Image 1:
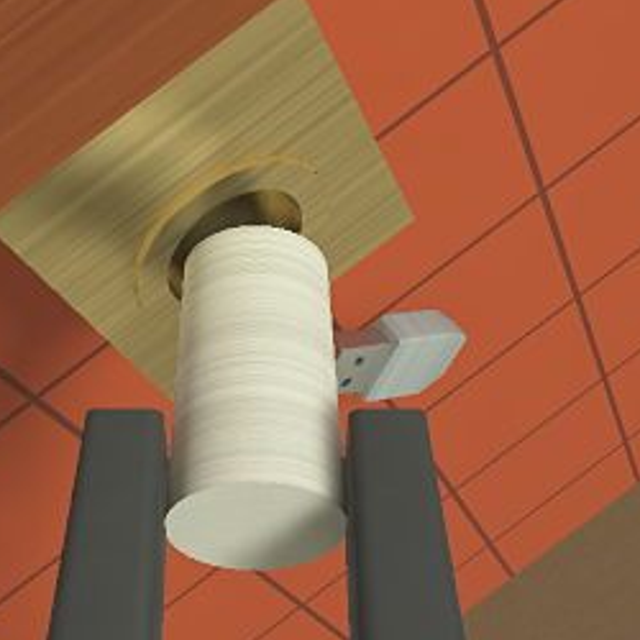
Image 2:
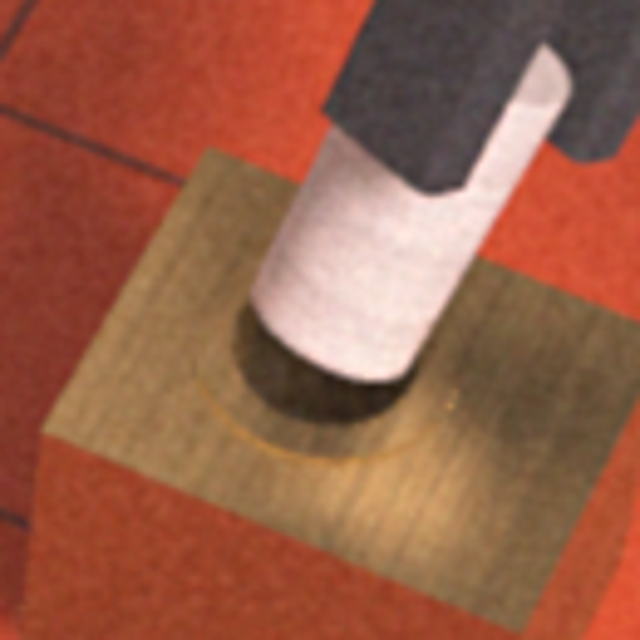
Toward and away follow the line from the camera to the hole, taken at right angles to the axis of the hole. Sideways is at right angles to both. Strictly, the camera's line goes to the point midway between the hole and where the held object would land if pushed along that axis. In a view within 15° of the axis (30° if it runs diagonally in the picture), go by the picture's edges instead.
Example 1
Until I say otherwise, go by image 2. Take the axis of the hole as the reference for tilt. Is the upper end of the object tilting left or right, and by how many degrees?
Right, 17 degrees
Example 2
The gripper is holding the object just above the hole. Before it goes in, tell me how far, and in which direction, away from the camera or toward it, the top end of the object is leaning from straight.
25 degrees, away from the camera
